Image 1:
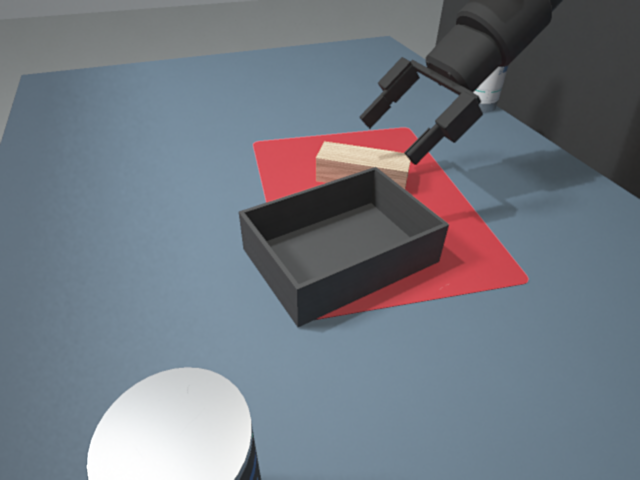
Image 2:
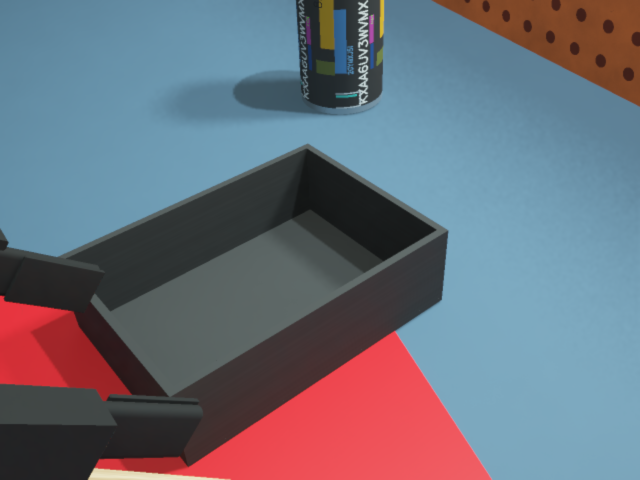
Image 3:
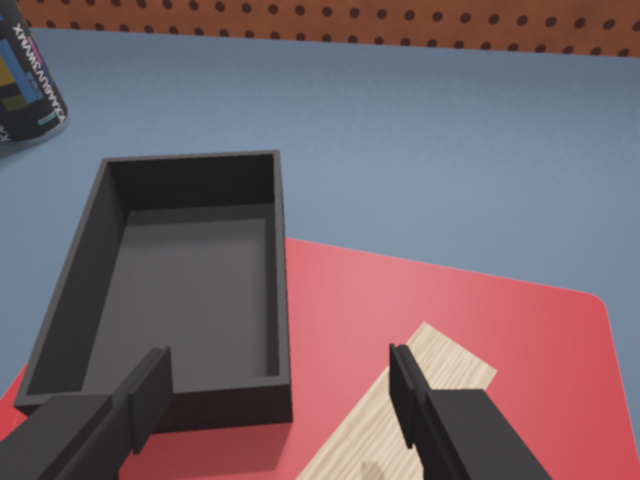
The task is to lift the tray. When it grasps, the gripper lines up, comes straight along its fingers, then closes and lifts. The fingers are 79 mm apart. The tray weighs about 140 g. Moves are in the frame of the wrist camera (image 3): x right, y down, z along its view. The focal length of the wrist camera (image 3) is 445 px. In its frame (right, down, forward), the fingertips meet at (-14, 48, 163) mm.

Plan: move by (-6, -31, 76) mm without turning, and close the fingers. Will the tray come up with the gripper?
Yes.
